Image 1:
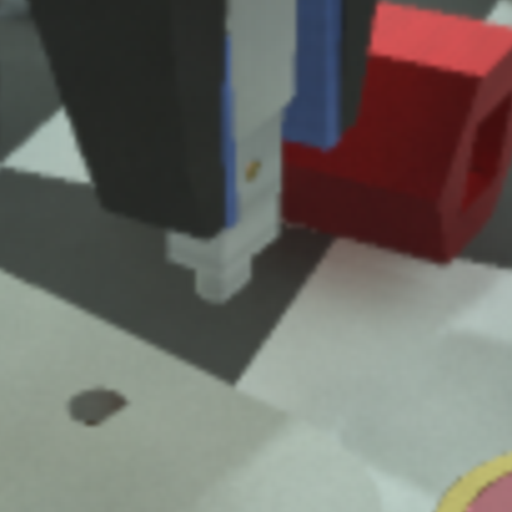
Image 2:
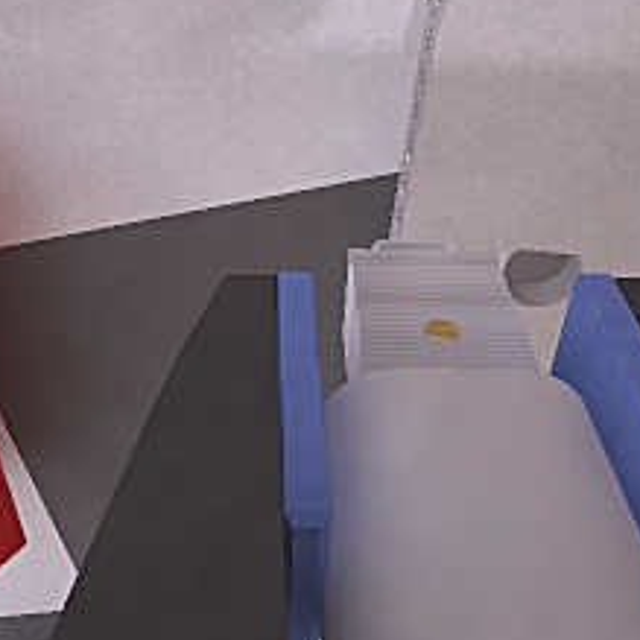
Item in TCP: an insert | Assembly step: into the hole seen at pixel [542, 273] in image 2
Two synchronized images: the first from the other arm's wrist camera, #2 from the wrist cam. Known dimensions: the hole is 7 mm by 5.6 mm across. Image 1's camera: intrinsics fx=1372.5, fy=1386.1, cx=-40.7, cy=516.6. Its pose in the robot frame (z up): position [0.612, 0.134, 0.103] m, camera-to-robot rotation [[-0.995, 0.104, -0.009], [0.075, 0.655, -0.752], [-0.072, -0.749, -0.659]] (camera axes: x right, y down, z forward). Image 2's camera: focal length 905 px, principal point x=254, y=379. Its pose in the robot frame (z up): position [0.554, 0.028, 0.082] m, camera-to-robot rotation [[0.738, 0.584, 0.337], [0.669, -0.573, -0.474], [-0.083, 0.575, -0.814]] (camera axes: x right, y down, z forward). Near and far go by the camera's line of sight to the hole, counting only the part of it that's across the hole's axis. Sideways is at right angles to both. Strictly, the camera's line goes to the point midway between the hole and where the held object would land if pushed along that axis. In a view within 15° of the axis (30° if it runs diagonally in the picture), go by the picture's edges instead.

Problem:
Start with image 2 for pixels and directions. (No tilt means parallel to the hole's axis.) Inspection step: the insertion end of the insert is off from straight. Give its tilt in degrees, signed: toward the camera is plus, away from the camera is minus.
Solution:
2°
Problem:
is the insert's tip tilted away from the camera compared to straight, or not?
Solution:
no
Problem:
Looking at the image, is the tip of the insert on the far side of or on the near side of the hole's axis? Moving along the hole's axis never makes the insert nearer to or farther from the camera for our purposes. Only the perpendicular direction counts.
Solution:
near side
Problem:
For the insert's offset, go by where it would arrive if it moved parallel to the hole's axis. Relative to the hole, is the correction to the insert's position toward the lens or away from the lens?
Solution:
Away from the lens
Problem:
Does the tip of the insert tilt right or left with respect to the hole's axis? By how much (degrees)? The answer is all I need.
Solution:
left, 3 deg
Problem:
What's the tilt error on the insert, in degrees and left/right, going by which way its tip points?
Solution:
3° left
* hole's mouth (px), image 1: x=98, y=407
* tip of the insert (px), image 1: x=223, y=286
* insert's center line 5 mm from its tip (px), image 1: x=223, y=246
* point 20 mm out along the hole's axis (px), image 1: x=96, y=248
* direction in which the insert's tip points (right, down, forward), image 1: [0.13, 0.73, 0.68]
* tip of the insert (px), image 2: x=408, y=260
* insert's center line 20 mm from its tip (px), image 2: x=447, y=429
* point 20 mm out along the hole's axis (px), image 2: x=592, y=409
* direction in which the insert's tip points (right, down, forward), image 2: [0.03, -0.59, 0.80]
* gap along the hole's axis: 11.5 mm
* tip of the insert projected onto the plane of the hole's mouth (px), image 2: x=401, y=197
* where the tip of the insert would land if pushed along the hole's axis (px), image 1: x=217, y=374
